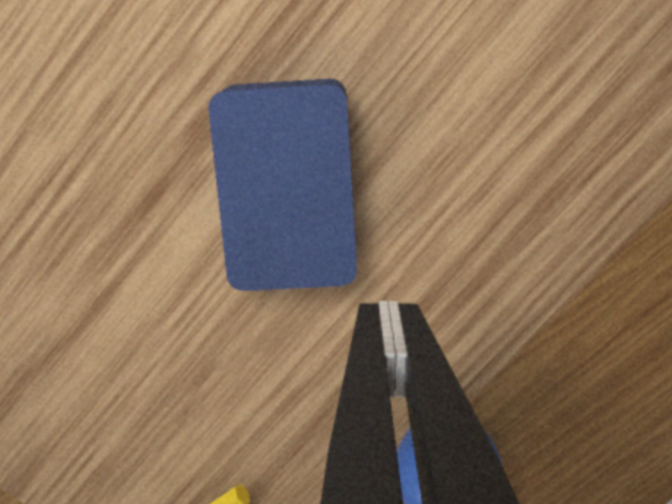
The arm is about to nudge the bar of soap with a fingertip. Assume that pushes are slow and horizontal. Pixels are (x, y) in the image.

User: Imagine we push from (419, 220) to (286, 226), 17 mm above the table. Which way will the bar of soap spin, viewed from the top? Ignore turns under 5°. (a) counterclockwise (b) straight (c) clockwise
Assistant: c

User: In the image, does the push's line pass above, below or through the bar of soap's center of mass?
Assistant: Below it

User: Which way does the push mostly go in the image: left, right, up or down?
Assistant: left
